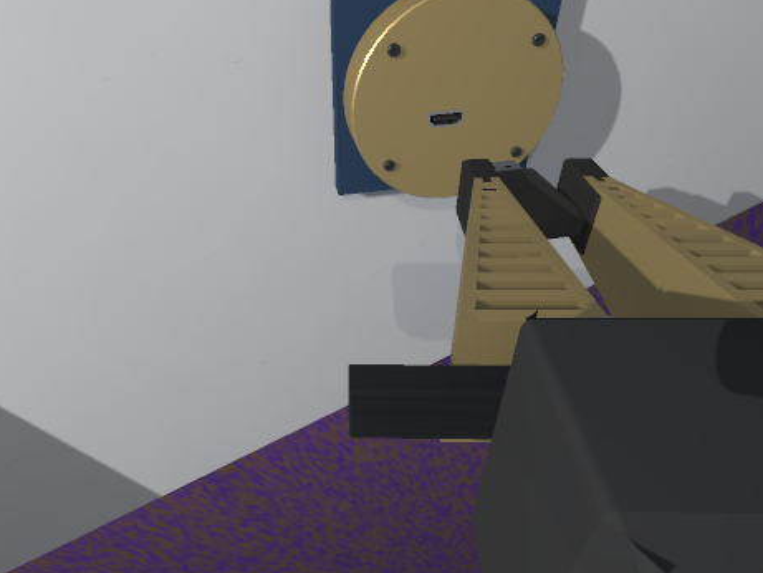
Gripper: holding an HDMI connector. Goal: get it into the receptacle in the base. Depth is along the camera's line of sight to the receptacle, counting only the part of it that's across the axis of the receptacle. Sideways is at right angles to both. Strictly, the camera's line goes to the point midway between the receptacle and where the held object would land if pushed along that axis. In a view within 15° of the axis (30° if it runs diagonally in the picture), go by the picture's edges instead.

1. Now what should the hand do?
It's lined up and straight, so slide it straight in.
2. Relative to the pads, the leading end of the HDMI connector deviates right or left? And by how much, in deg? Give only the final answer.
Left, 11.3°
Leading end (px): (493, 167)
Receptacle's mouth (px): (446, 119)
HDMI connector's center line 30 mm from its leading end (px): (540, 213)
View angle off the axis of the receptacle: 32.4°
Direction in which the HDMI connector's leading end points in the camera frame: [-0.17, -0.50, 0.85]
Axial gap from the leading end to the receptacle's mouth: 46 mm
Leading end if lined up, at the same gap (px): (494, 167)
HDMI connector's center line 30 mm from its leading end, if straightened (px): (540, 213)
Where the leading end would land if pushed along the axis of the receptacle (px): (445, 119)
